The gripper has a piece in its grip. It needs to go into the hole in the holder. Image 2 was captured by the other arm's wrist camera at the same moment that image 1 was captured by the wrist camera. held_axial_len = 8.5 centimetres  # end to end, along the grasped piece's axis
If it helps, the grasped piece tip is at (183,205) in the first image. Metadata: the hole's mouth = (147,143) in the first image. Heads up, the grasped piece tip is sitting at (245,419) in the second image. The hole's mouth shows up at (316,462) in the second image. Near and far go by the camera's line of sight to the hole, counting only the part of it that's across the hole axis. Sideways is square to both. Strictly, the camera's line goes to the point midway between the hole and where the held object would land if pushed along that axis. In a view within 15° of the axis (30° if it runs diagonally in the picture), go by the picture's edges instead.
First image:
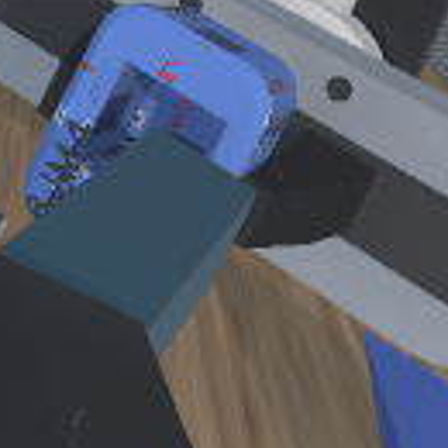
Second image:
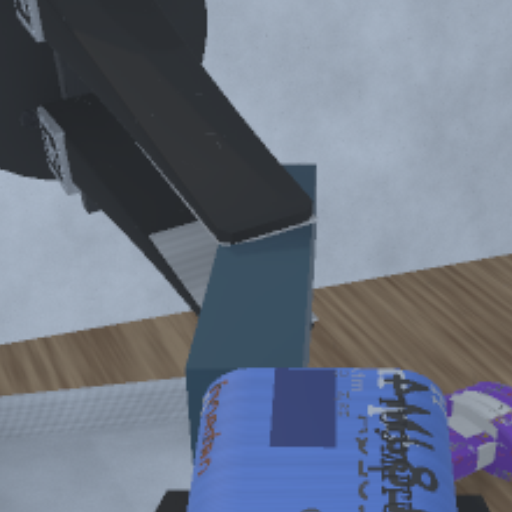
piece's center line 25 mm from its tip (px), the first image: (106,284)
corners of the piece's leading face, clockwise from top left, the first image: (155,125), (258,190), (210,287), (113,219)
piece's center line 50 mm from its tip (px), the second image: (268,268)
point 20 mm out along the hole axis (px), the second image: (319,359)
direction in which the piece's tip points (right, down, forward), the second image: [-0.05, 0.53, -0.84]
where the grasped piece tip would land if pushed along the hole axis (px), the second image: (240,471)
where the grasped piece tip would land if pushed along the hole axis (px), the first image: (200,193)
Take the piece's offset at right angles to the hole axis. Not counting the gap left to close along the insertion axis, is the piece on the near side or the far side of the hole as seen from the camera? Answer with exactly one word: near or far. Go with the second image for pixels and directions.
far
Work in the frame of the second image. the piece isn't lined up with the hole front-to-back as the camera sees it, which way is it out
back, away from the camera
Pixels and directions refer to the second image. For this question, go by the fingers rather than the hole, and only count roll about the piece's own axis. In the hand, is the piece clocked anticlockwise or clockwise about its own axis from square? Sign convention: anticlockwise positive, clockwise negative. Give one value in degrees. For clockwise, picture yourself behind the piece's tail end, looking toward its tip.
0
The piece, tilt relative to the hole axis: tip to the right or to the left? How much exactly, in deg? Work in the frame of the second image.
left, 1°
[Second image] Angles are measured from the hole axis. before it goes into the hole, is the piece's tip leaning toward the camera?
yes
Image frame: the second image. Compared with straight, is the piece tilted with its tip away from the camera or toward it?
It's tilted with its tip toward the camera.
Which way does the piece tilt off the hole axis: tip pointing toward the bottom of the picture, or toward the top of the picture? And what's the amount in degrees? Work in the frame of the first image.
up, 6°
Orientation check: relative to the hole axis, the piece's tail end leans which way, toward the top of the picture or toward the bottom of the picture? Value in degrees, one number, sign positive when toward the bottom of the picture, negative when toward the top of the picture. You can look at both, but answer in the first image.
6
